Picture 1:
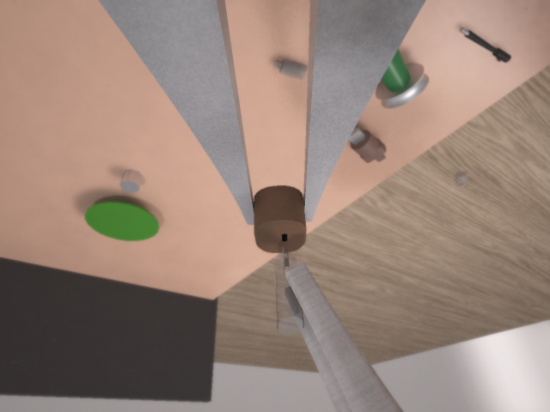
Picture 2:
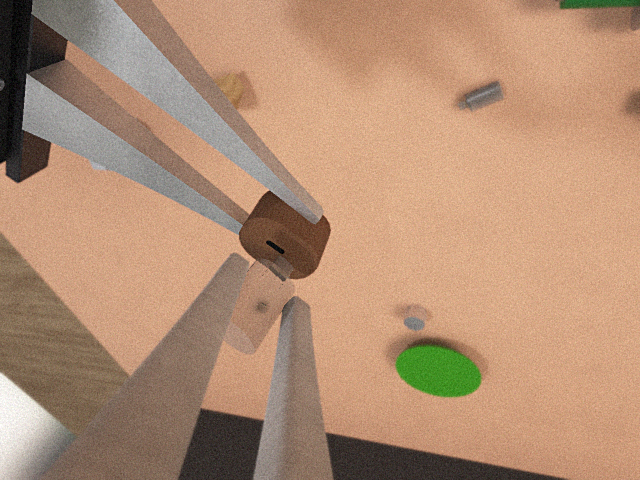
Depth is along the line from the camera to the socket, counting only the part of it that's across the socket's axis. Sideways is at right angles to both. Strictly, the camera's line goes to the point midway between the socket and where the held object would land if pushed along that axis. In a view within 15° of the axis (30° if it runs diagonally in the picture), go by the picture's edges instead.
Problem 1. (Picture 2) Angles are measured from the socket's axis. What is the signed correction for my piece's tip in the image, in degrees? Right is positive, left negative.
-9°
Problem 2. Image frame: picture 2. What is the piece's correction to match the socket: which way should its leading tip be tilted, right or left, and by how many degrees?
Left, 9 degrees
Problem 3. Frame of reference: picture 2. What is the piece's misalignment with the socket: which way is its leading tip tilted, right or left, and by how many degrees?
Right, 9 degrees
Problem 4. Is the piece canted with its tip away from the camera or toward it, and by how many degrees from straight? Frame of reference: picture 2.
Tip away from the camera, 3°
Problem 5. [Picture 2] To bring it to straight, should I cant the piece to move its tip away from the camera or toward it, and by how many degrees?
Tip toward the camera, 3°
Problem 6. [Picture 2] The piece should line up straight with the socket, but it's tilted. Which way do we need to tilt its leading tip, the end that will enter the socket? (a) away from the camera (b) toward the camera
b
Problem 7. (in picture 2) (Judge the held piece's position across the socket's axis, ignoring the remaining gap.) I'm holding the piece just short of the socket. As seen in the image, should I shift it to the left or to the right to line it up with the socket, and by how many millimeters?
To the left, 4.8 mm
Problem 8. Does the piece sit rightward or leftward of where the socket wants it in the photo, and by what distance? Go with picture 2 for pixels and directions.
Rightward, 4.8 mm
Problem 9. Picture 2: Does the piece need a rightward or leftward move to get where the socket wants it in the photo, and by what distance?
Leftward, 4.8 mm
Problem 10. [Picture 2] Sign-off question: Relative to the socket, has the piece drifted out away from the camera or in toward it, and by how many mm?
Out away from the camera, 1.1 mm
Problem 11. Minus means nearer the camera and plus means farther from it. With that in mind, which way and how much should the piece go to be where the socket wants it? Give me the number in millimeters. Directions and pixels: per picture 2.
-1.1 mm
